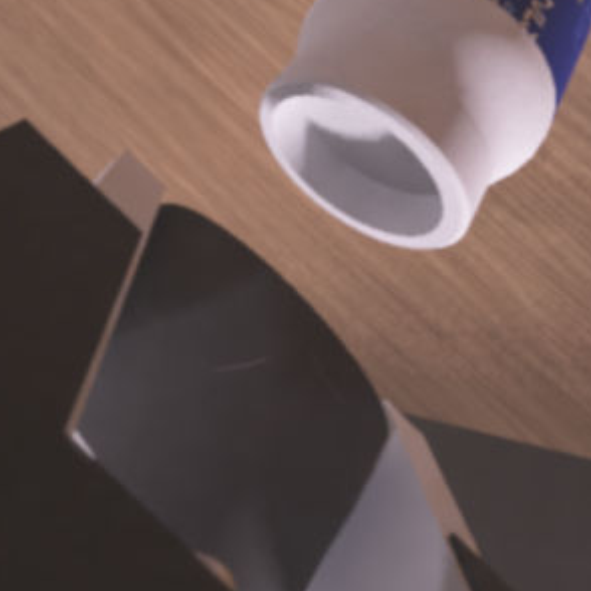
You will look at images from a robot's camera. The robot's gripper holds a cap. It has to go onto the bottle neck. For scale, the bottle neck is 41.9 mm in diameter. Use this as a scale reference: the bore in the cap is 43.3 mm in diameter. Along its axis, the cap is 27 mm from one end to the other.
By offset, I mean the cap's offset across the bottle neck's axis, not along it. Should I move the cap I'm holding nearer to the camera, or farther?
I should move it nearer.

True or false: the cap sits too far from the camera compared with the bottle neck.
True

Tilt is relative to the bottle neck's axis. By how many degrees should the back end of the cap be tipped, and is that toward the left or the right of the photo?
4.1°, toward the right.
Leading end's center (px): (256, 316)
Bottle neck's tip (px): (349, 168)
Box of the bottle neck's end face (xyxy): [261, 82, 461, 248]
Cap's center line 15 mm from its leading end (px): (189, 401)
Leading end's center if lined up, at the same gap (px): (254, 306)
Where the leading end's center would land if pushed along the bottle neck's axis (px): (347, 182)
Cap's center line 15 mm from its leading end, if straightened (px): (194, 408)
